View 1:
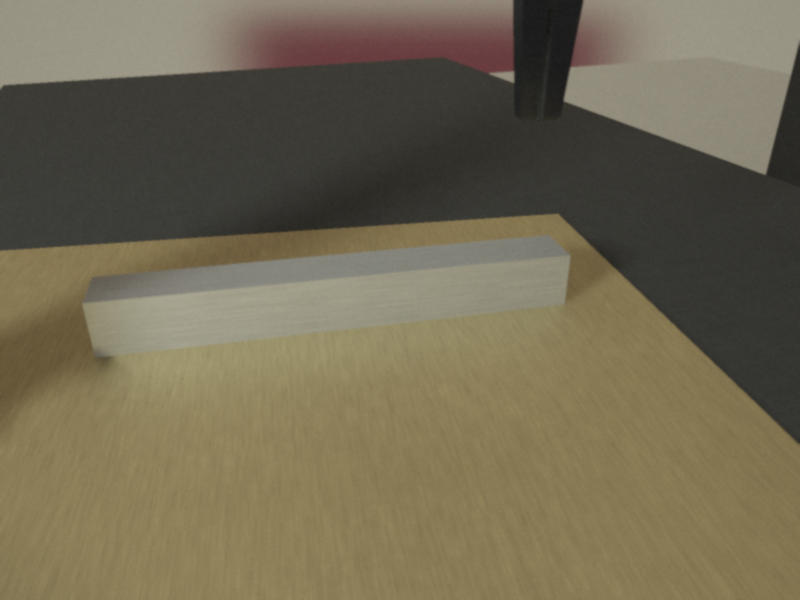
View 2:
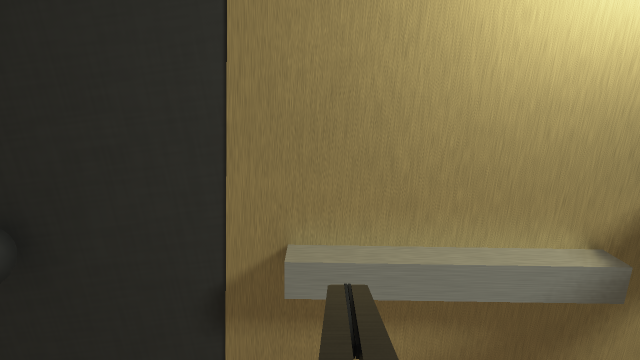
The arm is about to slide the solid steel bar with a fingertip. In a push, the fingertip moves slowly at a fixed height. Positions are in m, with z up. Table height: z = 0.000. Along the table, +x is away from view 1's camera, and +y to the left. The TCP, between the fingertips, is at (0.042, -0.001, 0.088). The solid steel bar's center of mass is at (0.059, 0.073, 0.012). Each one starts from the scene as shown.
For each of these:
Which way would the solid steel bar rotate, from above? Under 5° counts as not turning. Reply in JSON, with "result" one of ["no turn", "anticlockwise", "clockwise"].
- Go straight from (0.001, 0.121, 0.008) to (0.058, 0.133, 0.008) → {"result": "clockwise"}
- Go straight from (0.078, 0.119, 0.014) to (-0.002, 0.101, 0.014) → {"result": "anticlockwise"}
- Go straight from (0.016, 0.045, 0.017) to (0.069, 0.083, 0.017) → {"result": "no turn"}
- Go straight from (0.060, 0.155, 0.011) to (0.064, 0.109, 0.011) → {"result": "no turn"}
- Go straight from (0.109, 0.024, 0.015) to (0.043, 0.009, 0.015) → {"result": "clockwise"}
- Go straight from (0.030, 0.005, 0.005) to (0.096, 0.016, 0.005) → {"result": "anticlockwise"}
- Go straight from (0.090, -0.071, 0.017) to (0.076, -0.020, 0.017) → {"result": "no turn"}
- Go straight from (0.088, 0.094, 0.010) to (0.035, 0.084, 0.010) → {"result": "anticlockwise"}
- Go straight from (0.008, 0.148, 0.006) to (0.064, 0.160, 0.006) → {"result": "clockwise"}
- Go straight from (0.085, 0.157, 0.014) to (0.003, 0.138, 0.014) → {"result": "anticlockwise"}
